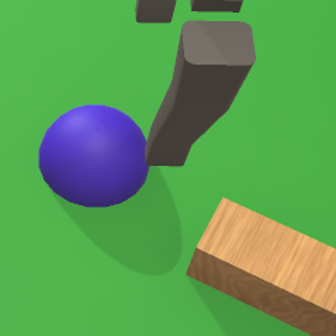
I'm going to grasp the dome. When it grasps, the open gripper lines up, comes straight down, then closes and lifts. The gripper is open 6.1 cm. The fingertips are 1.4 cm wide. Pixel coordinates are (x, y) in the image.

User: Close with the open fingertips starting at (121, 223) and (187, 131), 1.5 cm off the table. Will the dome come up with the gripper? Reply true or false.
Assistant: false
